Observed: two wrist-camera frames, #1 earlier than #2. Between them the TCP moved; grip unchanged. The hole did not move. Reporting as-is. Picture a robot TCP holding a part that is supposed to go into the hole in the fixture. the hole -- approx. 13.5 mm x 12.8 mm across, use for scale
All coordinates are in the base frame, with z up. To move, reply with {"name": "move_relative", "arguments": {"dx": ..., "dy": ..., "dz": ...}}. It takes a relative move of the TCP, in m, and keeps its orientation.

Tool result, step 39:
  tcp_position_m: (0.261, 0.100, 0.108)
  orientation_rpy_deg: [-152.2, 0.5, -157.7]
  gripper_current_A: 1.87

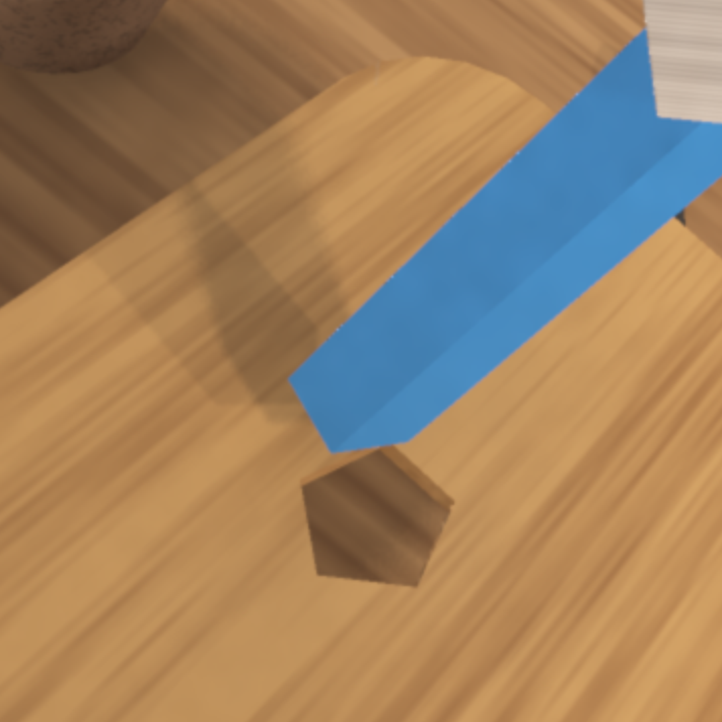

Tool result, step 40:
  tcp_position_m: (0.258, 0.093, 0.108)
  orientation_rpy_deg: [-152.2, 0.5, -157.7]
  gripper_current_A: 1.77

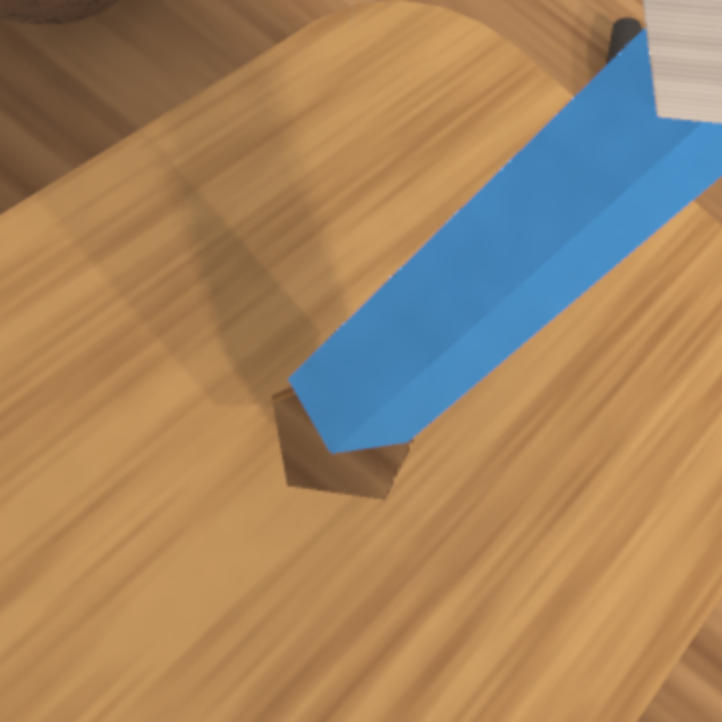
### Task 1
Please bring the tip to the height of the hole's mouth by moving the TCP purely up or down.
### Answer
{"name": "move_relative", "arguments": {"dx": 0.000, "dy": 0.000, "dz": -0.007}}

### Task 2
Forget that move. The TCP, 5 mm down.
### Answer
{"name": "move_relative", "arguments": {"dx": 0.000, "dy": 0.000, "dz": -0.005}}
